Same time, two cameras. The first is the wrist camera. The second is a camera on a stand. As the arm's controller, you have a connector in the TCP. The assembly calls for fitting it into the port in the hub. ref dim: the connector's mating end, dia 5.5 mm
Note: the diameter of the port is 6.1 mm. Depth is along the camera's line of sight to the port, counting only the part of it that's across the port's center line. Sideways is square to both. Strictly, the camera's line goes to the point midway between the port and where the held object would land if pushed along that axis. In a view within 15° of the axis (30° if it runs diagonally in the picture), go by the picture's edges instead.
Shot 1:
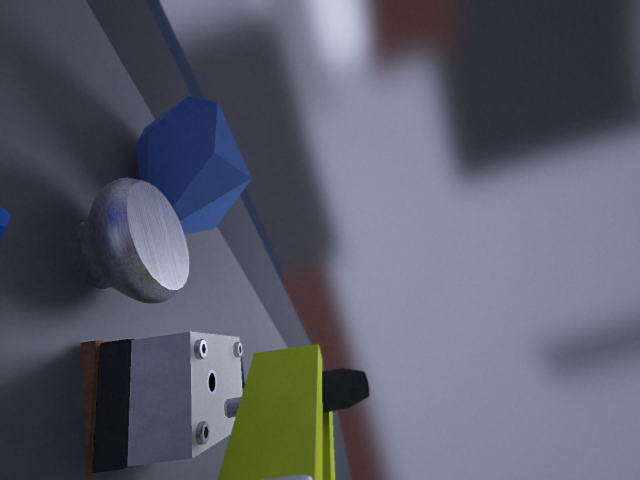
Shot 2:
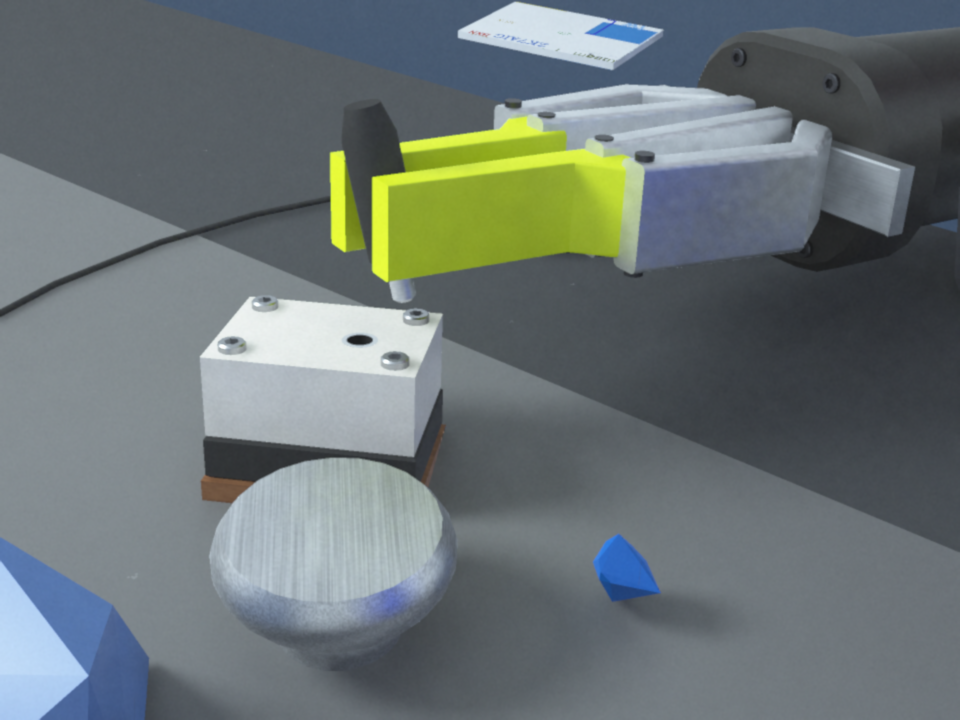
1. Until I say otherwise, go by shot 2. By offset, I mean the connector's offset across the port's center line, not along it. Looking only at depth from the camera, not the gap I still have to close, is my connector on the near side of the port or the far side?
It's on the far side.
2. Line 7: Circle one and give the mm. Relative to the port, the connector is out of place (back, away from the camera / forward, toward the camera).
Back, away from the camera, 6.1 mm
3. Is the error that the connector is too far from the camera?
Yes
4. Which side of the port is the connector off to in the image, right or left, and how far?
Right, 10.4 mm
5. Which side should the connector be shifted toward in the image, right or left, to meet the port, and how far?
Left, 10.4 mm
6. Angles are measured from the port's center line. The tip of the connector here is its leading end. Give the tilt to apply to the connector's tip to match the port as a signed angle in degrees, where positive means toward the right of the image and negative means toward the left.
-12.2°
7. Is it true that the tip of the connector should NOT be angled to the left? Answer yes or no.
no
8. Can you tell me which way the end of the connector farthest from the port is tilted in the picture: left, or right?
Left
